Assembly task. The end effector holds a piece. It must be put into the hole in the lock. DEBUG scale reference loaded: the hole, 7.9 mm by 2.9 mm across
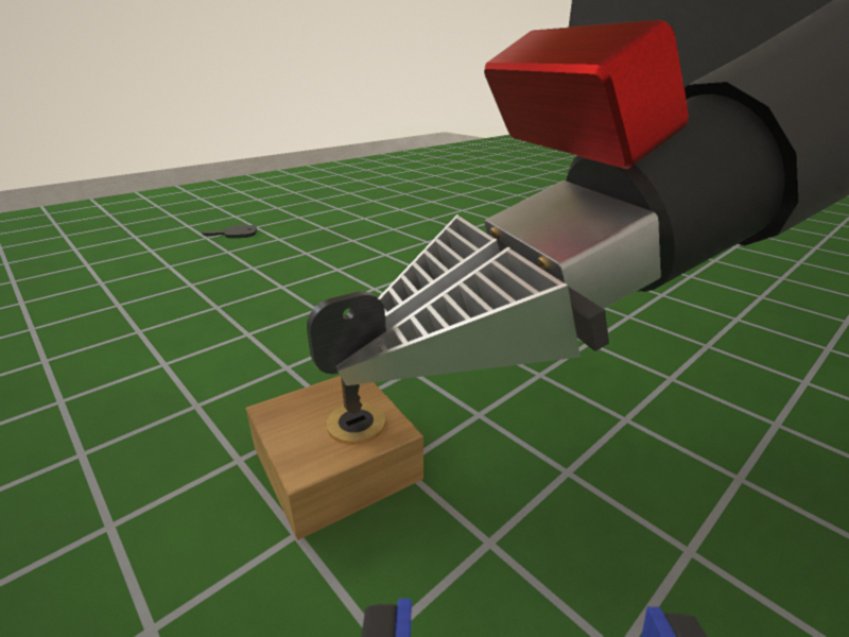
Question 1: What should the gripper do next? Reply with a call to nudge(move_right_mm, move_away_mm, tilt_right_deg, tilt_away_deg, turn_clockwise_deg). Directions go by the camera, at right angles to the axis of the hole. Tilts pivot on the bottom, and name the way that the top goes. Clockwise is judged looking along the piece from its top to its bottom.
nudge(0.0, -0.1, 0, 0, 0)

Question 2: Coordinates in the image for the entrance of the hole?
(356, 420)

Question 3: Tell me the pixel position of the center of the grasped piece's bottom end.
(355, 411)

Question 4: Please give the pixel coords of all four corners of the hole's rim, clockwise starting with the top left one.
(345, 422), (363, 414), (366, 419), (348, 426)

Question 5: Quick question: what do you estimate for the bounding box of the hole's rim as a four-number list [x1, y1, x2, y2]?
[345, 414, 366, 426]

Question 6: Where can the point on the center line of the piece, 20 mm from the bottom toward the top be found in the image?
(351, 367)

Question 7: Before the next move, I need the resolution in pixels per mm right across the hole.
2.6

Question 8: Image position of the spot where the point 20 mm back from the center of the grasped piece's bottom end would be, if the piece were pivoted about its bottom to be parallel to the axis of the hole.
(351, 368)

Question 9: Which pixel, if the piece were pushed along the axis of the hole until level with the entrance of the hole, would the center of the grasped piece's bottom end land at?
(356, 420)

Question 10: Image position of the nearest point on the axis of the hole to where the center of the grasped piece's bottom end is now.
(355, 411)
